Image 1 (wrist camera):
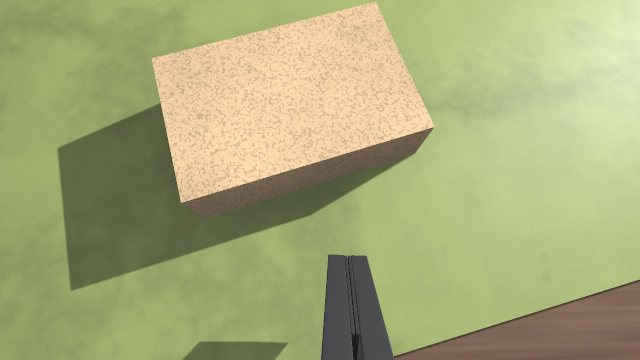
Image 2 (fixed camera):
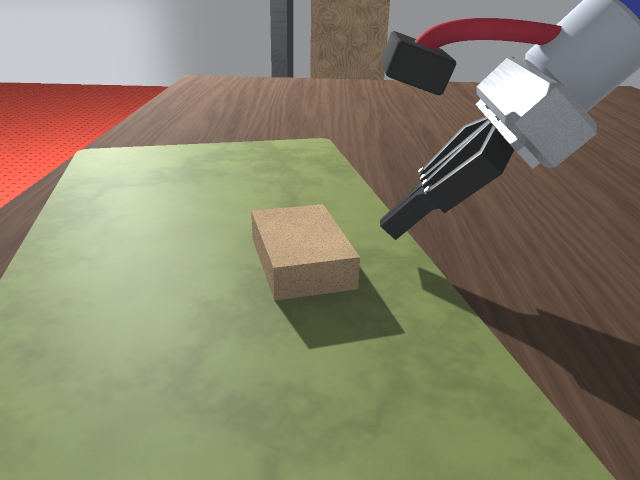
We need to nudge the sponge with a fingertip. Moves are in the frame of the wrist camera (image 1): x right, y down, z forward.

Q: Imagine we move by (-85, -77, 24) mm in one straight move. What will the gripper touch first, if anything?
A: The sponge

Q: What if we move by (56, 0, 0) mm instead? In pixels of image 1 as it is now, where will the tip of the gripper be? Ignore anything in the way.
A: (507, 276)

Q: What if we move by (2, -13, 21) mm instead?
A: (346, 229)

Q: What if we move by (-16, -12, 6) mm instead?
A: (300, 238)

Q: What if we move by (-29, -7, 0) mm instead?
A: (261, 256)

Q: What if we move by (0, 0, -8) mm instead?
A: (347, 283)
